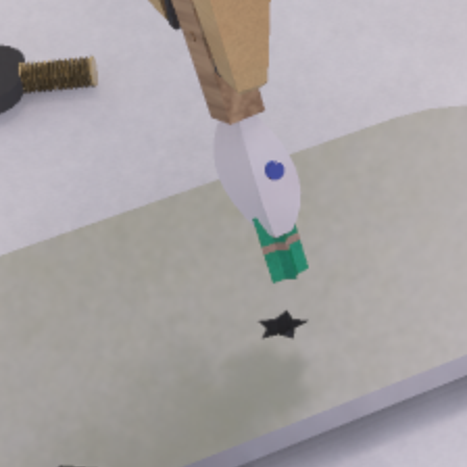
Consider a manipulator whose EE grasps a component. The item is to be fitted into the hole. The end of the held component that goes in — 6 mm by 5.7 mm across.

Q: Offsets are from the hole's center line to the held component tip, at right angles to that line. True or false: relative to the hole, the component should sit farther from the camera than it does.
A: True
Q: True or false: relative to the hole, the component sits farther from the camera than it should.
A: False
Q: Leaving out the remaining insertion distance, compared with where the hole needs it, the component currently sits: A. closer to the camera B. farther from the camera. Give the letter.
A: A
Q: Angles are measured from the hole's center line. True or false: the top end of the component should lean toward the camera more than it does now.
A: True
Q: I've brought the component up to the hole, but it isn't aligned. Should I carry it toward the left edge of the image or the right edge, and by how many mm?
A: The left edge, 2 mm
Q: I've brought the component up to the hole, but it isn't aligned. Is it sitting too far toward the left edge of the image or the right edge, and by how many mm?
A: The right edge, 2 mm
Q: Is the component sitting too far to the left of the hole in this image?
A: No
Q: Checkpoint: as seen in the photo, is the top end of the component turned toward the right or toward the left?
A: left
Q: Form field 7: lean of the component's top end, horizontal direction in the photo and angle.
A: Left, 8°
